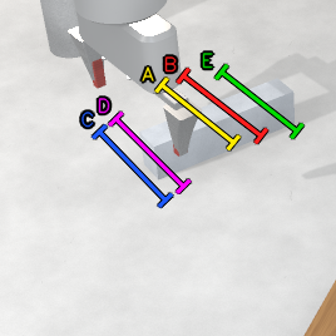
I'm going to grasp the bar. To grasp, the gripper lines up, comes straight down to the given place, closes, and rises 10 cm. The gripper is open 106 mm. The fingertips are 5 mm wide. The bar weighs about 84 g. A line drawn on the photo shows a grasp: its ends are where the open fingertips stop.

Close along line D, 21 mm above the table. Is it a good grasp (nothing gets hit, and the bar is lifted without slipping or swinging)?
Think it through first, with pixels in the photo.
Open fingertips: (115, 118) and (183, 186)
Way in: clear.
The fingers overlap it by 11 mm from their tips.
Width at the pads: 23 mm
Once gripped, the pads press on it head-on.
Weight: about 84 g
Center of mass: (219, 127), 62 mm horizontally from the middle of where it's gripped
The pads can hold that.
Answer: Yes.
